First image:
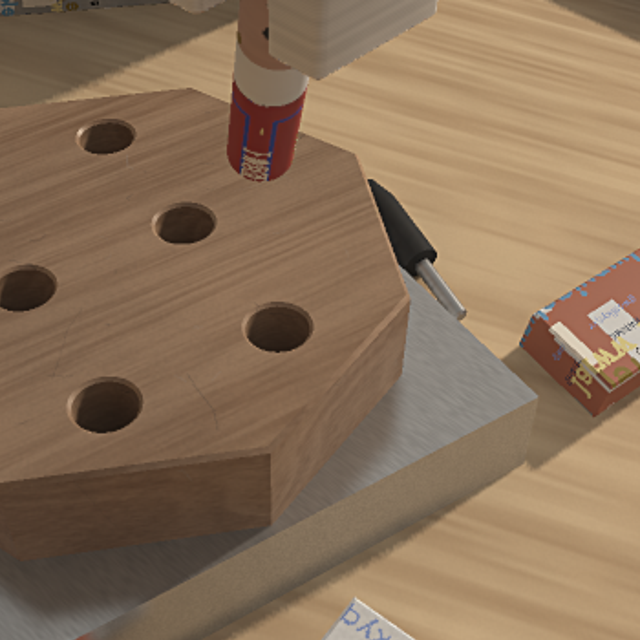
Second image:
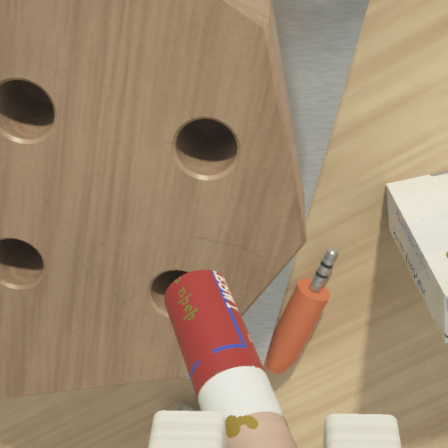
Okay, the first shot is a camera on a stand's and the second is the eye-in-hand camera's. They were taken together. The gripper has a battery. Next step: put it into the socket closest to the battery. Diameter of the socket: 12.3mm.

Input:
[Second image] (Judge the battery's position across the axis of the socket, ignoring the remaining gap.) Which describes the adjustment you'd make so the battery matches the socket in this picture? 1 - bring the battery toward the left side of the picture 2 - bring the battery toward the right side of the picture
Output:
1

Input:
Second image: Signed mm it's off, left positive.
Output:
-2.3 mm

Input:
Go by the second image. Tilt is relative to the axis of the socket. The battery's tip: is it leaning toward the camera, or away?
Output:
toward

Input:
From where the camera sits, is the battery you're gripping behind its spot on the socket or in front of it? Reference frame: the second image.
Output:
Behind

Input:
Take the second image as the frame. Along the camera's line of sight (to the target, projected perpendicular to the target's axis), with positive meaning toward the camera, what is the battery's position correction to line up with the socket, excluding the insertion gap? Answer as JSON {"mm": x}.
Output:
{"mm": 4.5}

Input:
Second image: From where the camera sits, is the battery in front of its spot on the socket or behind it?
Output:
behind

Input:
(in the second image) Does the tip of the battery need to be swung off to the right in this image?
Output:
Yes.
